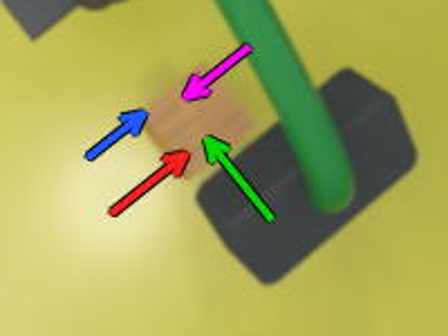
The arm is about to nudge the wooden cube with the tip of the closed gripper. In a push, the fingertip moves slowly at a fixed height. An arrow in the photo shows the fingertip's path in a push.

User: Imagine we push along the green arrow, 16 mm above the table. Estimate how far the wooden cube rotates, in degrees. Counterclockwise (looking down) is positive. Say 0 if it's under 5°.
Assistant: 0
